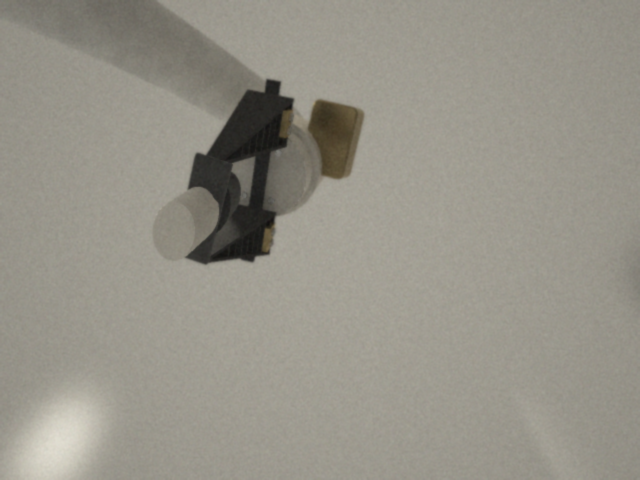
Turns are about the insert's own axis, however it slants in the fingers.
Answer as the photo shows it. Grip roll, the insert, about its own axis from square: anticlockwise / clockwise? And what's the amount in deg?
7° clockwise
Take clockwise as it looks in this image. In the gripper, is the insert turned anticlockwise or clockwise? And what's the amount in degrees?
7° clockwise
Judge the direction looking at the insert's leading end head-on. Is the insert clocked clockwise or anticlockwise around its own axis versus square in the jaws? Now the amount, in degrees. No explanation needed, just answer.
7° clockwise
